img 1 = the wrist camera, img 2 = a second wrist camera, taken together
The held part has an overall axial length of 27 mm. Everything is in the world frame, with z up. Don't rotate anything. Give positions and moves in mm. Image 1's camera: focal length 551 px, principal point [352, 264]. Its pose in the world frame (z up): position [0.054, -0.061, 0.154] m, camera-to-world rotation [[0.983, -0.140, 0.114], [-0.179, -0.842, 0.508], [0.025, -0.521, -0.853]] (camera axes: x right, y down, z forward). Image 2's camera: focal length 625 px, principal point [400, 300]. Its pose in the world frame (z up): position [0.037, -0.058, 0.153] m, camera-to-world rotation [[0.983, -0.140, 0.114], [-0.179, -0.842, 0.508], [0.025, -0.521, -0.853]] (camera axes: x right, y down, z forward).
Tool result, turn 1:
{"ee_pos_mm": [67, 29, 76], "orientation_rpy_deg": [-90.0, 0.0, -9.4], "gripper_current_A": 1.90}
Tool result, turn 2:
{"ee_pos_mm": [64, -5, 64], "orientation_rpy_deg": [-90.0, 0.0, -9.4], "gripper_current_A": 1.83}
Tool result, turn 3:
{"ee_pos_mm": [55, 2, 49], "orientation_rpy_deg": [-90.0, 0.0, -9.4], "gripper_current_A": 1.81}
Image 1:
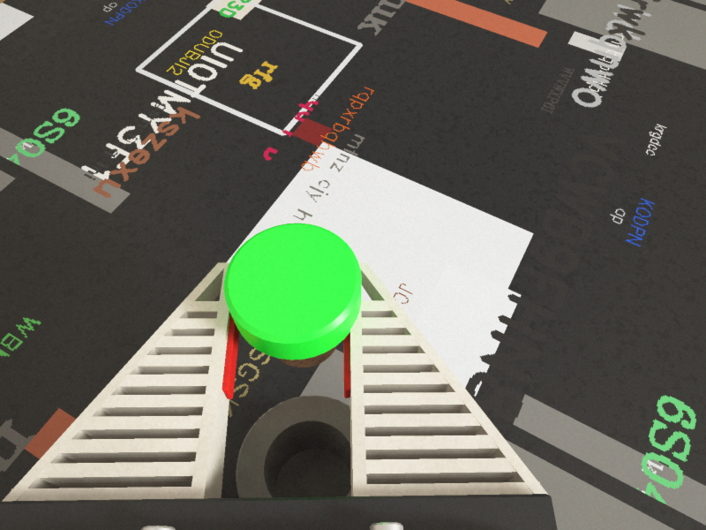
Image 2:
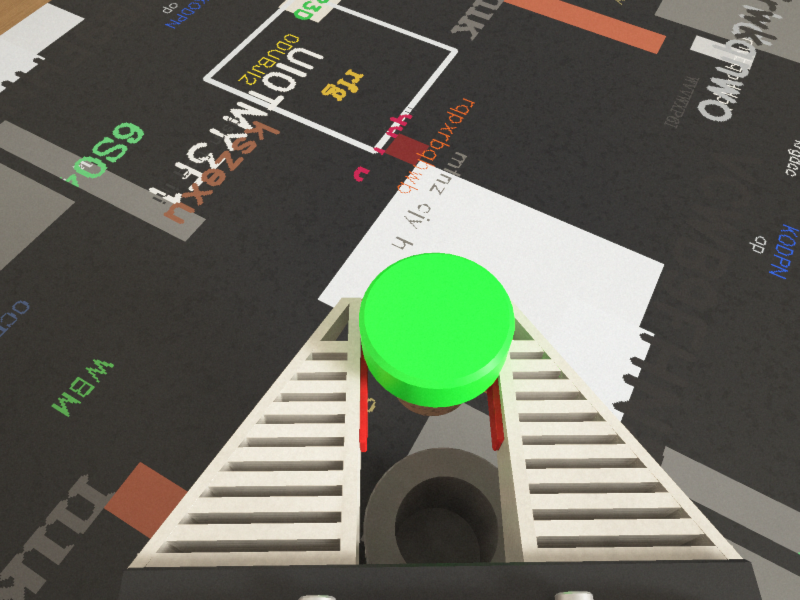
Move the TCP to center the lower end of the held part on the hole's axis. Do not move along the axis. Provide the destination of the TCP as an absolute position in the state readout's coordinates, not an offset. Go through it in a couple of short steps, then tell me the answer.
Now at [55, 2, 49]
Move by [-3, -29, 0]
x: 55 - 3 = 52
y: 2 - 29 = -27
z: 49 + 0 = 49
Final answer: [52, -27, 49]
